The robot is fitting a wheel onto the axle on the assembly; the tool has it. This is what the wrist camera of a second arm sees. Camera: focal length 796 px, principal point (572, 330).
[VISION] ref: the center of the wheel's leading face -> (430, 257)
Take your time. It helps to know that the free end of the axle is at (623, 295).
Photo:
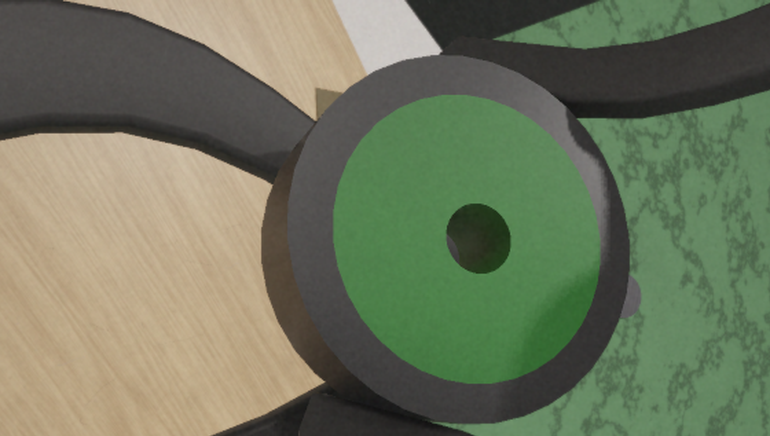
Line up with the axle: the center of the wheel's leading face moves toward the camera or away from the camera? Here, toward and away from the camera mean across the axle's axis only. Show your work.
Leading end at (430, 257), axle at (623, 295)
Gap along the axis ≈ 2.5 mm
Pushed straight on, it lands at (422, 260)
Its miss has a component of 188.7 px toward the camera
Scale that way ≈ 6.57 px/mm
Offset = 188.7 / 6.57 = 28.7 mm
Answer: away
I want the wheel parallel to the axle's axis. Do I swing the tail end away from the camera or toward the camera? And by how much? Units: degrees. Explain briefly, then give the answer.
Leading end at (430, 257)
10 mm back along its center line: (464, 244)
If it were straight, that would be at (467, 245)
The difference has a component of 2.4 px toward the camera
At about 8.37 px/mm, that's 2.4 / 8.37 = 0.3 mm
Its tail end leans asin(0.3 / 10) = 2° that way, so its leading end points away from the camera
Answer: away, 2°
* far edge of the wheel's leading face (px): (564, 233)
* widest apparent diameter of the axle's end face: 45 px
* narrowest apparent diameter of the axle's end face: 36 px
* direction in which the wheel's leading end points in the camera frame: [-0.52, 0.07, 0.85]
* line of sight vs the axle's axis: 37°
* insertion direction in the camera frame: [-0.55, 0.05, 0.83]
